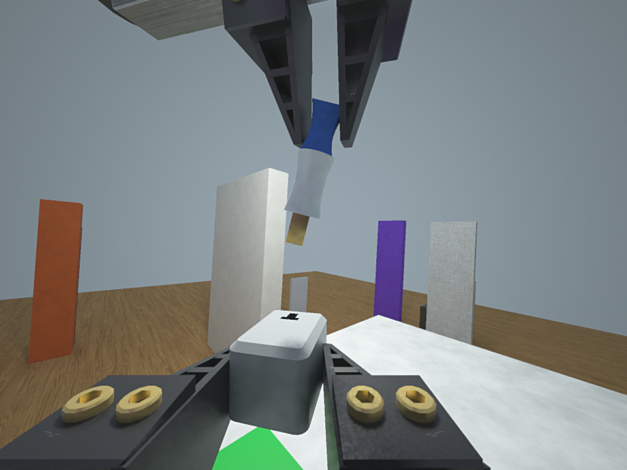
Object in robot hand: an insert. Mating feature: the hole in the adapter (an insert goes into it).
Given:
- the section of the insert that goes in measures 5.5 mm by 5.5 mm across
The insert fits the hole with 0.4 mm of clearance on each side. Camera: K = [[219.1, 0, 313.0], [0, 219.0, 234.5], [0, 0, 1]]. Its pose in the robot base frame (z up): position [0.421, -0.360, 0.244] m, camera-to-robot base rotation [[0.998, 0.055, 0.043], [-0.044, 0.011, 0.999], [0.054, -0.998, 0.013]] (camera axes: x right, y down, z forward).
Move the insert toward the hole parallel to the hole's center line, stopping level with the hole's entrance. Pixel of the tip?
(294, 320)
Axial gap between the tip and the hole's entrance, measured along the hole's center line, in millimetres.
25.7 mm
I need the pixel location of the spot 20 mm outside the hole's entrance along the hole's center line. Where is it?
(291, 259)
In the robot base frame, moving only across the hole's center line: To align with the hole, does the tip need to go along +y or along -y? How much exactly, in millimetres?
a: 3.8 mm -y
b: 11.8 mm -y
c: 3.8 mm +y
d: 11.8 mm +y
c
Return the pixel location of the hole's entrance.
(291, 316)
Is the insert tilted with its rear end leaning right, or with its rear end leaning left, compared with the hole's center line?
Right
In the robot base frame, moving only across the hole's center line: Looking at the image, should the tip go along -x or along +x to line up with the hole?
-x
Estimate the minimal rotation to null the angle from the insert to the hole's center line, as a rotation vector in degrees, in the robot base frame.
[-7, -14, 0]
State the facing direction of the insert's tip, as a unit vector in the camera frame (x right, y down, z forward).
[-0.25, 0.97, 0.09]
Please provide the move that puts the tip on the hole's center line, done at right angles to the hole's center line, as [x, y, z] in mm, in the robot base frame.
[-1.2, 3.8, -0.1]
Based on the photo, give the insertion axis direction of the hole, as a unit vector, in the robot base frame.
[0.05, -0.01, -1.00]
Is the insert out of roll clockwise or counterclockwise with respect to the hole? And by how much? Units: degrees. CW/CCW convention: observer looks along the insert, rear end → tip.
Hard to tell from this view: probably between 5° counterclockwise and 34° counterclockwise. A closer look or another angle would help.
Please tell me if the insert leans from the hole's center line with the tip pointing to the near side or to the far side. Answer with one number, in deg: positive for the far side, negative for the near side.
7
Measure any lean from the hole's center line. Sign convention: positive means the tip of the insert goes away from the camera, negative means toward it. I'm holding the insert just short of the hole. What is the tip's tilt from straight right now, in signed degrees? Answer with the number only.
7
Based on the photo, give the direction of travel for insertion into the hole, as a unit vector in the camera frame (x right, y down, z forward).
[0.00, 1.00, -0.02]
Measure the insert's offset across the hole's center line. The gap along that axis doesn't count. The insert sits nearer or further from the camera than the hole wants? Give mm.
Nearer, 3.8 mm.
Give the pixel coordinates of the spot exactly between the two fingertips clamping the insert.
(324, 146)
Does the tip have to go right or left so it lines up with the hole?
Left
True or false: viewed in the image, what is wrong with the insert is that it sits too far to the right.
True
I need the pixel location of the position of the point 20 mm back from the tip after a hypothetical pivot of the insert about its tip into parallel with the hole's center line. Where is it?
(295, 183)
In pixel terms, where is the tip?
(294, 243)
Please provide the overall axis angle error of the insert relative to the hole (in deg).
15
